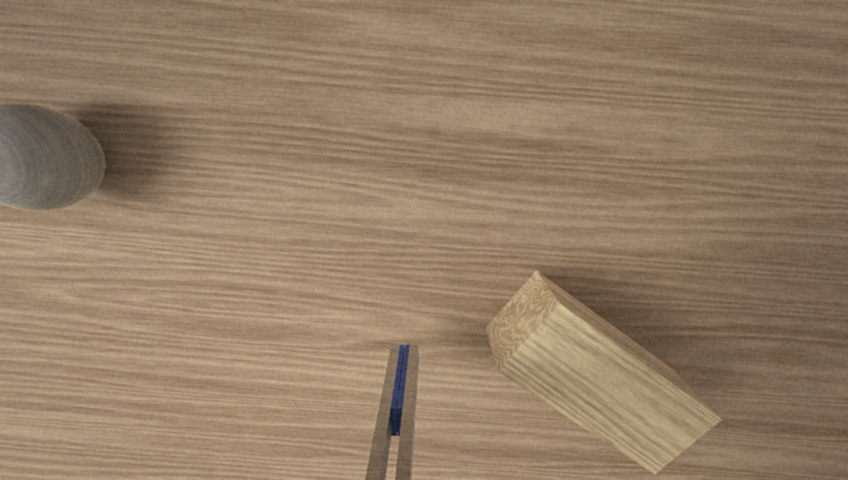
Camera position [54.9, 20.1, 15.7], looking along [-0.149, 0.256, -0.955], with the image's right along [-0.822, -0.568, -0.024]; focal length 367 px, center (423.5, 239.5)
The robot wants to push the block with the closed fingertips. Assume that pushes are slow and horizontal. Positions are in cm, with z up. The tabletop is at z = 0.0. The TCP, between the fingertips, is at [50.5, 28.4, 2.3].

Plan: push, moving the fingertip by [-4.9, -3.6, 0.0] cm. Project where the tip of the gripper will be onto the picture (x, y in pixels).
[550, 355]

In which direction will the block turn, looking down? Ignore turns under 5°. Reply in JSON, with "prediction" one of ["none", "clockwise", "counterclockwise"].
{"prediction": "clockwise"}
